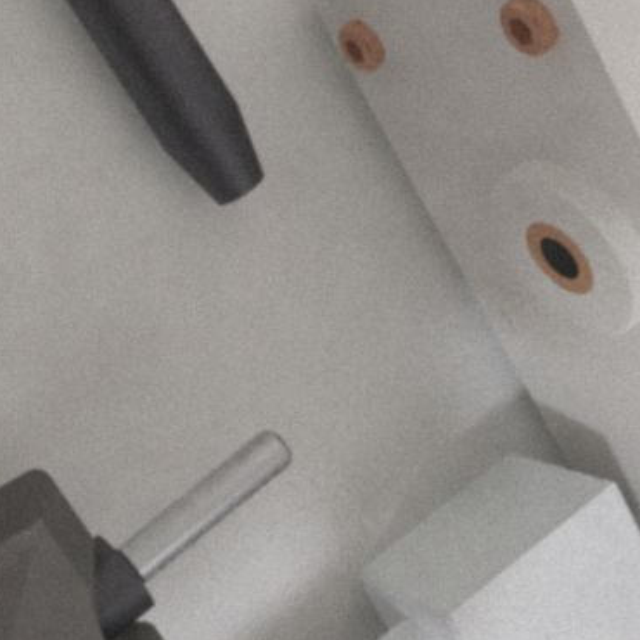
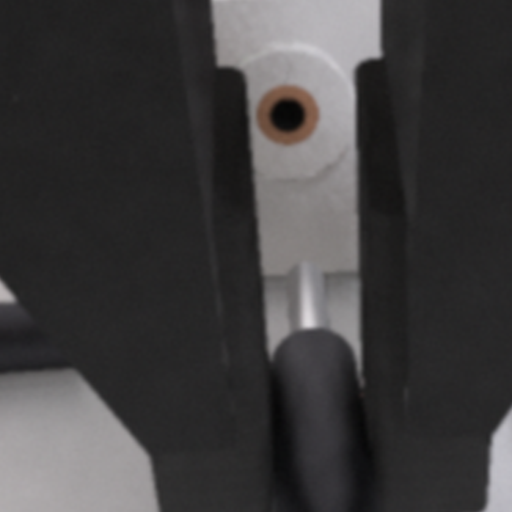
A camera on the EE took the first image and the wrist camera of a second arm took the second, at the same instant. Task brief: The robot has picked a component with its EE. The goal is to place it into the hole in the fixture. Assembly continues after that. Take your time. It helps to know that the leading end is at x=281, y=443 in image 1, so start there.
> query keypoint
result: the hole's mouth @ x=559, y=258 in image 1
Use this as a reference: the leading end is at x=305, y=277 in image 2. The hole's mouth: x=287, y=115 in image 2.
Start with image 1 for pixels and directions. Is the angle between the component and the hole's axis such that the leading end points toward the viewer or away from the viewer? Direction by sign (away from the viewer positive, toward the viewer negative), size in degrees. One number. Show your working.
Leading end at x=281, y=443
10 mm back along its center line: x=195, y=513
If it were straight, that would be at x=196, y=512
The difference has a component of 0.8 px away from the viewer
At about 2.42 px/mm, that's 0.8 / 2.42 = 0.3 mm
Its back end leans asin(0.3 / 10) = 2° that way, so its leading end points toward the viewer
So: -2
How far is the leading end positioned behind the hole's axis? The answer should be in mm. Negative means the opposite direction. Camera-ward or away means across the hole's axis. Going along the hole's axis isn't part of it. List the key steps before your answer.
Image 1: leading end at x=281, y=443, hole at x=559, y=258
Image 2: leading end at x=305, y=277, hole at x=287, y=115
Let g be the gap along the axis, d the offset away from image 1's camera, and s the offset downward in image 1
s ≈ -2.9 mm
In image 1 it looks 28.3 mm out along the axis: 0.89 g + 0.46 d + 0.01 s = 28.3
In image 2 it looks 16.7 mm out along the axis: 0.31 g + 0.85 d - 0.43 s = 16.7
Solving: g = 27.6 mm, d = 8.1 mm
So: 8.1
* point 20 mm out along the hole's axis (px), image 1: x=390, y=396
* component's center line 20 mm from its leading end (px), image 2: x=314, y=379
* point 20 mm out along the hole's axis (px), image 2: x=290, y=172
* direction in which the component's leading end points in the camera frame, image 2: [-0.03, -0.22, 0.97]
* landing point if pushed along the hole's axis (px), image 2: x=299, y=181
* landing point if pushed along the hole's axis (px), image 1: x=505, y=261
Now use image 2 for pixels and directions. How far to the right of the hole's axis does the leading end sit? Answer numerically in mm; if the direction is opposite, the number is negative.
1.0
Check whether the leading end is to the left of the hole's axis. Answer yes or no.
no
